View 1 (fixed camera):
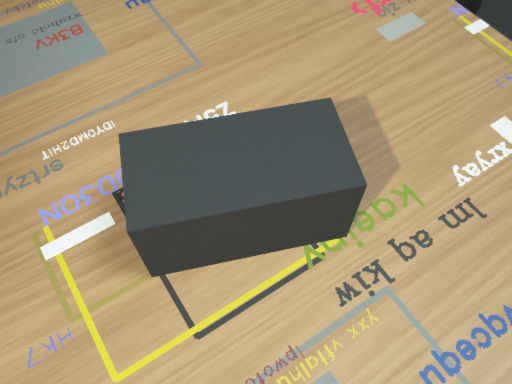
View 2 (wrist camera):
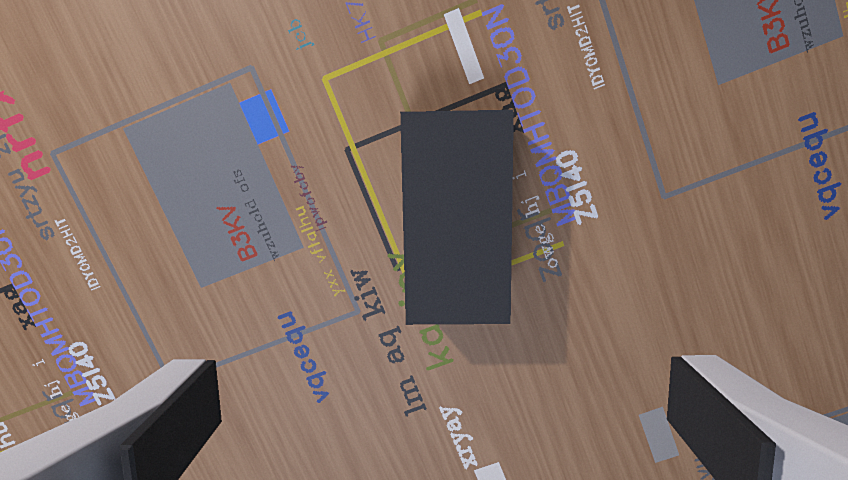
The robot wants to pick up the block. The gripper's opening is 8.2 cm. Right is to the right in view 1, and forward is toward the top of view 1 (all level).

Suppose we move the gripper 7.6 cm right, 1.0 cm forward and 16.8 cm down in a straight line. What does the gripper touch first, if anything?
Nothing
